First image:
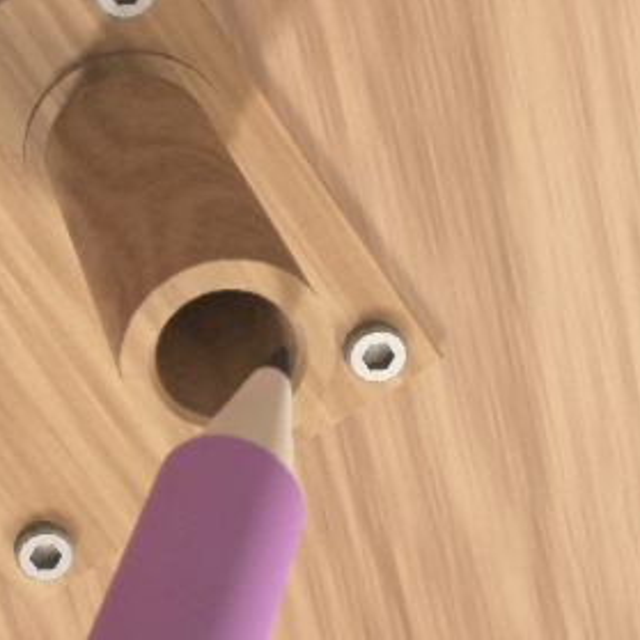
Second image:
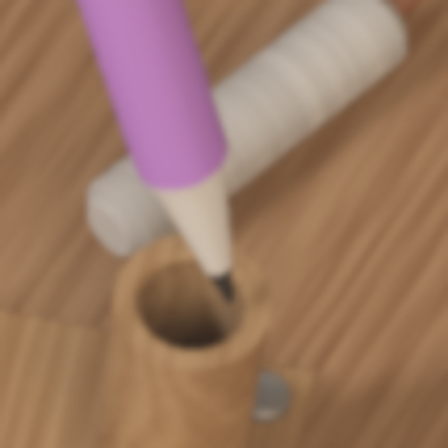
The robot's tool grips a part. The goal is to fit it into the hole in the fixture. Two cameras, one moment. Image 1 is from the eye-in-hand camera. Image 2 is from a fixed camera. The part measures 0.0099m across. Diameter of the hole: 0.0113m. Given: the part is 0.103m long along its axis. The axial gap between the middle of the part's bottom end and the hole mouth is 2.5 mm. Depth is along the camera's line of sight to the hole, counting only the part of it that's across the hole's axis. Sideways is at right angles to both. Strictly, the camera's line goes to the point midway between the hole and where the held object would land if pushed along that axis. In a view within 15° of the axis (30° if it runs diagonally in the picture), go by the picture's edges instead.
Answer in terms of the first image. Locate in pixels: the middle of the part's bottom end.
(282, 351)
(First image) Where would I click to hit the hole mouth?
(228, 358)
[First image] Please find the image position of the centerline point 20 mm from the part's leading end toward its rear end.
(232, 489)
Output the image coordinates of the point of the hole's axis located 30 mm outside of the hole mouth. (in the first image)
(334, 581)
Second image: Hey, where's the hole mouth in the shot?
(192, 301)
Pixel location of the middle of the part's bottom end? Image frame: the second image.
(229, 299)
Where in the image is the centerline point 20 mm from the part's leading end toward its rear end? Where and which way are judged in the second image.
(185, 165)
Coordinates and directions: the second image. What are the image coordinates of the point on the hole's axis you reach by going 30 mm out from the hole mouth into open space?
(214, 151)
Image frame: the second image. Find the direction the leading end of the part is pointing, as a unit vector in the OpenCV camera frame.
[0.32, 0.63, 0.70]
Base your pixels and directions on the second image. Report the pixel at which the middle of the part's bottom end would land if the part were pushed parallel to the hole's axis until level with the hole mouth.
(227, 311)
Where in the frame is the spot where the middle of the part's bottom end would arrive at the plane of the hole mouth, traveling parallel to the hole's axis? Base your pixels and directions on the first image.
(274, 336)
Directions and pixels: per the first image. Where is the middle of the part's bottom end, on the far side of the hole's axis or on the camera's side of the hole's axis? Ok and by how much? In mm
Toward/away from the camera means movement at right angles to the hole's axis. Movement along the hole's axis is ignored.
0.0 mm
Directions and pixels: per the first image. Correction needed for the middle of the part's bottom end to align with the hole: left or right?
Left
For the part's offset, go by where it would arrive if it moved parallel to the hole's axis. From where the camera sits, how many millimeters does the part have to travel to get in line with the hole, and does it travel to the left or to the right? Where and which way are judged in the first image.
4.0 mm, to the left
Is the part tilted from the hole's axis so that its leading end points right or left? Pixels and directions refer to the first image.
Right
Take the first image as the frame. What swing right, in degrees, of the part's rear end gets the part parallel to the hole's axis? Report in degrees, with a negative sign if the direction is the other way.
22
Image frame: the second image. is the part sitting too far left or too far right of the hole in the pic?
too far right
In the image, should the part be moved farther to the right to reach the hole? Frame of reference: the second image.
No
